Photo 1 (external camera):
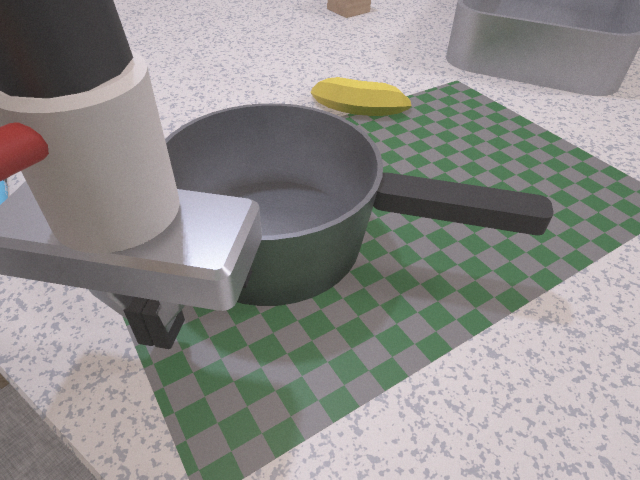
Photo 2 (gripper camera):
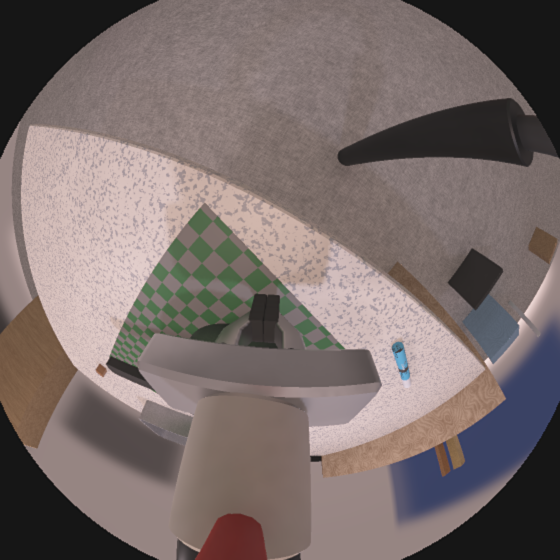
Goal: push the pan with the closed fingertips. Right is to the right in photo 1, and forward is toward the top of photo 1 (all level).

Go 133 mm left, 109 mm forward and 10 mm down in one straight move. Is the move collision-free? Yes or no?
No
